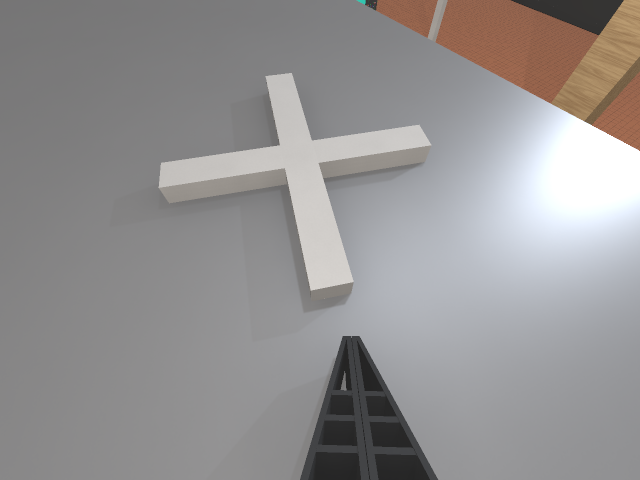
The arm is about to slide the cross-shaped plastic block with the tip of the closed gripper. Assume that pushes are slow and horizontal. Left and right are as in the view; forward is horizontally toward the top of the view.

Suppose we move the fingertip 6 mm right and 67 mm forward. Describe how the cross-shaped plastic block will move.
It slides, and turns counterclockwise by about 15° (seen from above).

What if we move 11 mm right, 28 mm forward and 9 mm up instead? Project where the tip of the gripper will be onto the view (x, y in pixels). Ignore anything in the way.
(375, 273)
